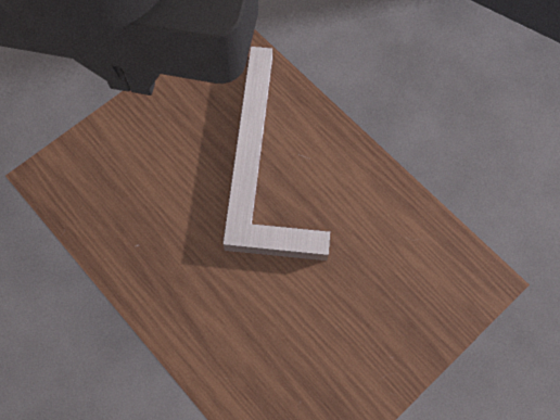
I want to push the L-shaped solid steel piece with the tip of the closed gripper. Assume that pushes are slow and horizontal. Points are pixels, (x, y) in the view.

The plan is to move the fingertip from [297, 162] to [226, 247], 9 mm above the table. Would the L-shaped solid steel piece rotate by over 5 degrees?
Yes.
